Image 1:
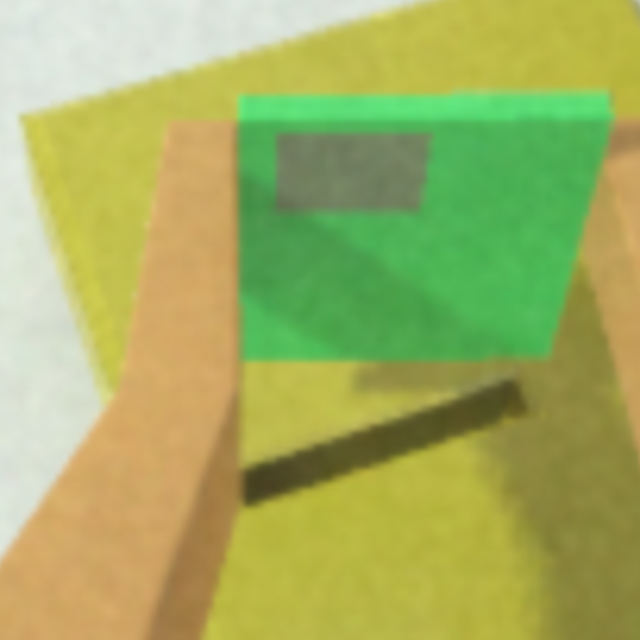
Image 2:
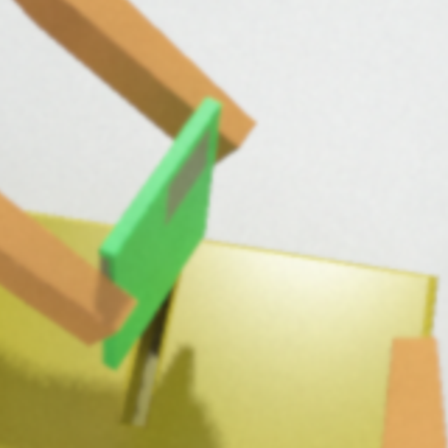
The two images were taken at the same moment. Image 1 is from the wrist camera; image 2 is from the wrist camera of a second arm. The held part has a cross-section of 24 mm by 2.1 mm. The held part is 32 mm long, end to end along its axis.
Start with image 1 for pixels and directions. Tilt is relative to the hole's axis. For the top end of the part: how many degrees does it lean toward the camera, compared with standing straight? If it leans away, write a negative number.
-4.3°

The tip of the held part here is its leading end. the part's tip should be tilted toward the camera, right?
no

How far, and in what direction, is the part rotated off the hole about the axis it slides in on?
18.7 degrees clockwise

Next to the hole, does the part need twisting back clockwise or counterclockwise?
counterclockwise

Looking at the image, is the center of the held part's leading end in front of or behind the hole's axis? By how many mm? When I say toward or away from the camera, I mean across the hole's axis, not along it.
1 mm behind

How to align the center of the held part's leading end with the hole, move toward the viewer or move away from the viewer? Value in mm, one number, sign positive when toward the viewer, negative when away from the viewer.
1
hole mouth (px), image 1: [383, 439]
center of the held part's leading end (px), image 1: [392, 350]
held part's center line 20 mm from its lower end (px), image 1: [412, 208]
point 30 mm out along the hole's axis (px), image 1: [413, 277]
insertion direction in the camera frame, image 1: [0.00, 0.58, 0.81]
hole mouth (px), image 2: [149, 343]
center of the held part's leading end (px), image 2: [155, 298]
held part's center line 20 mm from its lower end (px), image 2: [159, 225]
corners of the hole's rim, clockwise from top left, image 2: [155, 267], [177, 270], [143, 424], [119, 420]
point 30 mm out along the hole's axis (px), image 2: [138, 235]
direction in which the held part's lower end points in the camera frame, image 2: [-0.16, 0.49, 0.85]
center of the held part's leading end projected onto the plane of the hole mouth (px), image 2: [159, 346]
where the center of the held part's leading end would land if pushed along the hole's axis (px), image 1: [379, 422]

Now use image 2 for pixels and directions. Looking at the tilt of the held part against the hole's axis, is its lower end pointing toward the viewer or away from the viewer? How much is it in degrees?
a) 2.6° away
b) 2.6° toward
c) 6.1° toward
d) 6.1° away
a

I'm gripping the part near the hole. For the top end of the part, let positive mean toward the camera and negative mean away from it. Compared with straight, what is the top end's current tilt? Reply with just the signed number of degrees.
2.6
